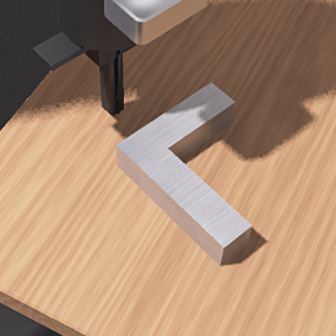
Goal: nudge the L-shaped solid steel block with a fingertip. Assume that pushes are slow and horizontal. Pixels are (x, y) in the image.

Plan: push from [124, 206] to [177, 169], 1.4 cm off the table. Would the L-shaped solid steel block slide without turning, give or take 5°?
Yes

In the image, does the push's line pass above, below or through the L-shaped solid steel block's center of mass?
Through it

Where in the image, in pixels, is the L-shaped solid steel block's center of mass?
[184, 166]

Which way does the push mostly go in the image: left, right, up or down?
right
